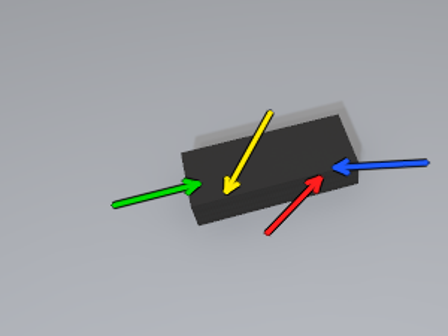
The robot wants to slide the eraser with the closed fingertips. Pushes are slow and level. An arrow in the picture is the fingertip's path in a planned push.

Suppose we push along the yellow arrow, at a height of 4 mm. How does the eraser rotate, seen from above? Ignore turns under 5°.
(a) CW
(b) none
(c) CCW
c

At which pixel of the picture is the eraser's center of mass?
[270, 168]

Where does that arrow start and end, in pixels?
From [270, 112] to [226, 191]
